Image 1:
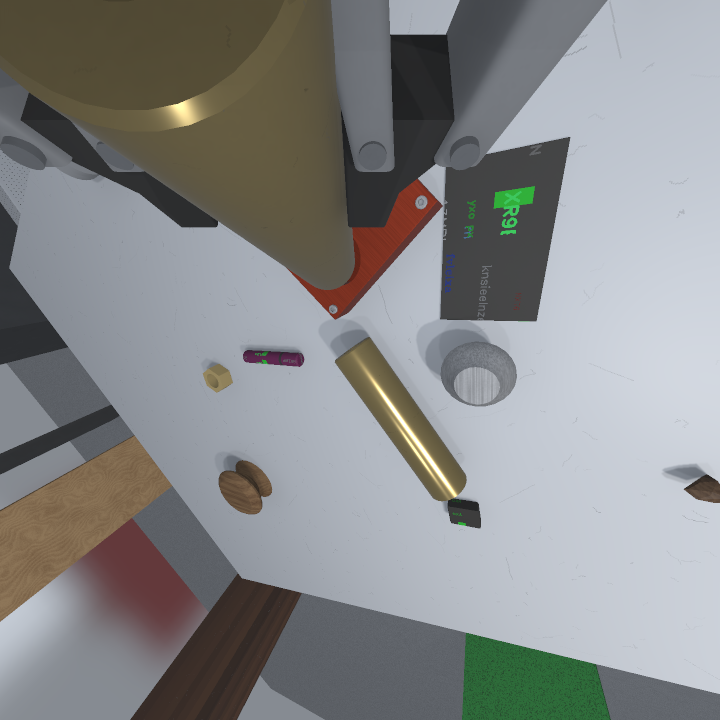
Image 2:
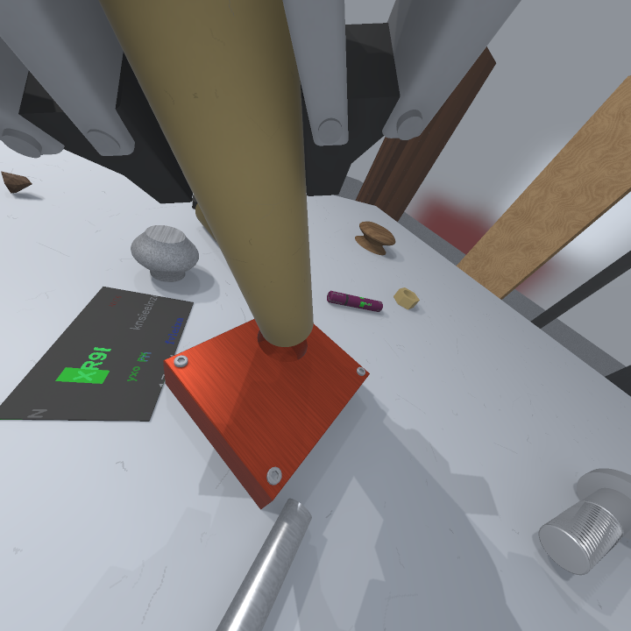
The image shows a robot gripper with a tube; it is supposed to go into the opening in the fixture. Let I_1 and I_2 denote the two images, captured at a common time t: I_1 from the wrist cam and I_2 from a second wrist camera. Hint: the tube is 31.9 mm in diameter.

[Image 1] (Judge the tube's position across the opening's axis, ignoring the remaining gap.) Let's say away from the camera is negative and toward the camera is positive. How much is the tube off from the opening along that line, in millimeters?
+2 mm
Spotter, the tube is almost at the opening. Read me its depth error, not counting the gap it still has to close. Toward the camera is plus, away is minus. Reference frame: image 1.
+2 mm
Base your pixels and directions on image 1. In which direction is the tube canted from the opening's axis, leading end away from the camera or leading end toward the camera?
away
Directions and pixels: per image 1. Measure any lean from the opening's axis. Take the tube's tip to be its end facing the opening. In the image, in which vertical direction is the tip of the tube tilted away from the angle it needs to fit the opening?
Down
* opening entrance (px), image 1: (336, 258)
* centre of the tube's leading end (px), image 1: (326, 261)
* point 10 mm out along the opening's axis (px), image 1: (328, 259)
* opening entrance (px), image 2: (283, 340)
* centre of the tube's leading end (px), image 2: (286, 322)
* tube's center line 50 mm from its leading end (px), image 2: (271, 262)
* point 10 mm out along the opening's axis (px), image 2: (287, 330)
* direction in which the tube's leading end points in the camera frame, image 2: [0.02, 0.52, 0.85]
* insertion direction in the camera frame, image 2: [-0.36, 0.69, 0.62]
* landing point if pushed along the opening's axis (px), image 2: (279, 339)
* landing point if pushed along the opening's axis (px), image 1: (339, 259)
